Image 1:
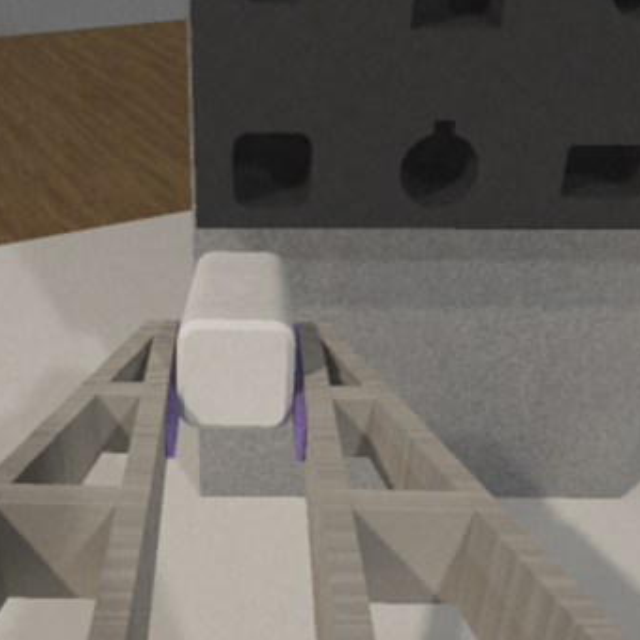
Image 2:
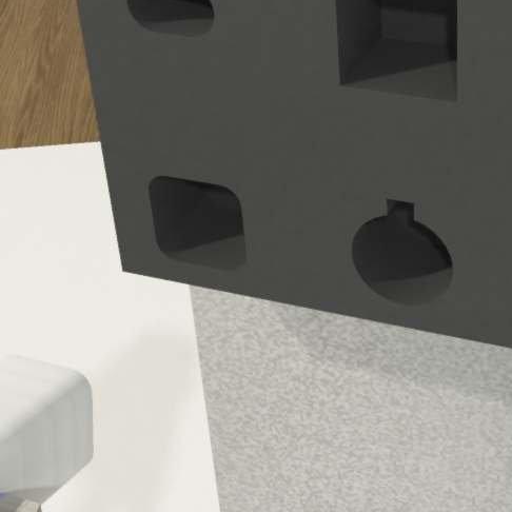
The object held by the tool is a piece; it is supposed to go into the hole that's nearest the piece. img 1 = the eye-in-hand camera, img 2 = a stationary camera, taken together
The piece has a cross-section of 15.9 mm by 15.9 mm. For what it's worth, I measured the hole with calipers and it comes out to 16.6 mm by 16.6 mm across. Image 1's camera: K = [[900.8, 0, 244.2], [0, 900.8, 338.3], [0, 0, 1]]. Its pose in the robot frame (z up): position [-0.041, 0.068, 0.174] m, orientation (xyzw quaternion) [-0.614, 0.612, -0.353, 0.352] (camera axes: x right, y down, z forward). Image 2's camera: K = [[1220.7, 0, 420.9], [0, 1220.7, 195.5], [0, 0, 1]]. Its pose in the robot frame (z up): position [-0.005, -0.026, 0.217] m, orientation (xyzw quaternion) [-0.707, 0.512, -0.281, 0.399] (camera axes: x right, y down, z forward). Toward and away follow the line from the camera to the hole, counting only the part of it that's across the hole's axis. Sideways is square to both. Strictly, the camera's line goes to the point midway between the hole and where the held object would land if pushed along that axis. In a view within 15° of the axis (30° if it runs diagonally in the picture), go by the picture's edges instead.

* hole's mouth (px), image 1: (272, 170)
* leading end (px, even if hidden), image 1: (240, 293)
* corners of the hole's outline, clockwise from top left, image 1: (232, 132), (313, 132), (310, 208), (233, 207)
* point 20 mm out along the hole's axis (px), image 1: (274, 206)
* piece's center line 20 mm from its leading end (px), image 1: (238, 326)
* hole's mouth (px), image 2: (197, 224)
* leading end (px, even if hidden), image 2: (49, 406)
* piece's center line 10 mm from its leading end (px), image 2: (6, 440)
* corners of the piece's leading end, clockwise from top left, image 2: (6, 354), (89, 375), (91, 458), (11, 436)
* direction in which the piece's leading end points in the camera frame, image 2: [0.32, -0.31, 0.90]
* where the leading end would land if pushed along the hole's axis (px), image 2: (170, 269)
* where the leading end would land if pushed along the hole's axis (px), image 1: (241, 216)
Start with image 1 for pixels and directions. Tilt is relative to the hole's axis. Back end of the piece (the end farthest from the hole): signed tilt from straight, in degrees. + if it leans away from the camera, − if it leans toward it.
-12°
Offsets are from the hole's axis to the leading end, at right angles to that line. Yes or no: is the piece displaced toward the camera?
No
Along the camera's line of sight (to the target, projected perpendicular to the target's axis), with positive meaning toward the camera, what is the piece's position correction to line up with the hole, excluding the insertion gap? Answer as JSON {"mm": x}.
{"mm": 10.1}
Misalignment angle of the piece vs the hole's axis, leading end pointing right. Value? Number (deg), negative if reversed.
0
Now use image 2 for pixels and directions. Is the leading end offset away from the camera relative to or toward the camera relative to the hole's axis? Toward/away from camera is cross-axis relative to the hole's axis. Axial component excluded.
away
